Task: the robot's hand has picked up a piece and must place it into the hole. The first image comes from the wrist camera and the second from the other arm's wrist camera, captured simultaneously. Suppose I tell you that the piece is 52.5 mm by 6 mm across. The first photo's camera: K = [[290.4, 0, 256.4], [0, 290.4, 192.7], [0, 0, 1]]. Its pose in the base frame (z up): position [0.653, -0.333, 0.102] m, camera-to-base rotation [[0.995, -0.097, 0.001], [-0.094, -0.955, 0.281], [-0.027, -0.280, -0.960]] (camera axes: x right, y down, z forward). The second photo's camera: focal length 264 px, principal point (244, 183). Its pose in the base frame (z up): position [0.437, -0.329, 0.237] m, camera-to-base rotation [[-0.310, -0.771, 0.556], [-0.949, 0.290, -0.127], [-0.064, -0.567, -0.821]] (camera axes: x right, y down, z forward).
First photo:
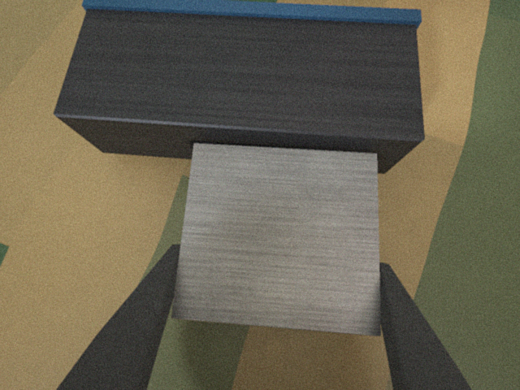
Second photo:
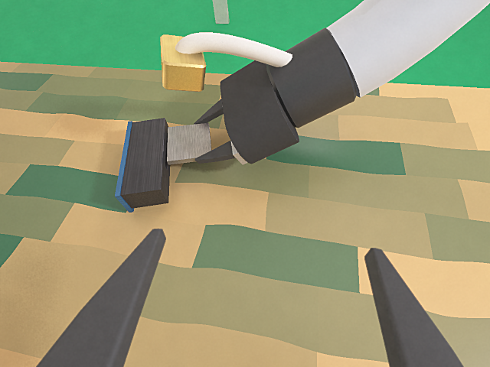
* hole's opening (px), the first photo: (275, 151)
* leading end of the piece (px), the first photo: (283, 151)
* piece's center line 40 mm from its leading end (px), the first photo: (275, 292)
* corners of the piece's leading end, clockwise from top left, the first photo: (193, 142), (377, 152), (369, 160), (198, 150)
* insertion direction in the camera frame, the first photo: [0.09, -0.96, 0.28]
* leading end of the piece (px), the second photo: (167, 145)
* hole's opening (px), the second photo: (167, 149)
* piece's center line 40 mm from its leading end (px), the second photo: (203, 141)
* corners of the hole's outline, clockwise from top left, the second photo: (167, 131), (169, 135), (167, 170), (165, 166)
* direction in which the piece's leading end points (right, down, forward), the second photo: [-0.99, 0.13, -0.08]
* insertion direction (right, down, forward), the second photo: [-0.99, 0.14, -0.02]
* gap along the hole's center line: 0.20 cm
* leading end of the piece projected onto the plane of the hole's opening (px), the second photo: (166, 145)
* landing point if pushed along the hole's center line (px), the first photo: (283, 145)

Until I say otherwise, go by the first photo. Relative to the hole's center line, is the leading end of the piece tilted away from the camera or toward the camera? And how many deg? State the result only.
toward, 3°

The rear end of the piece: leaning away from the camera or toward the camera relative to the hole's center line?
away

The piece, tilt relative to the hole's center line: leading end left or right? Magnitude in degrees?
left, 1°

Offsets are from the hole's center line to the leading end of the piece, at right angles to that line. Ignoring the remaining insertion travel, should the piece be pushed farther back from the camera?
Yes.

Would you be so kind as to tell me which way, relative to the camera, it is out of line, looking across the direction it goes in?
Toward the camera

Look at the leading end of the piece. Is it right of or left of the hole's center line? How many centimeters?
right, 0.24 cm
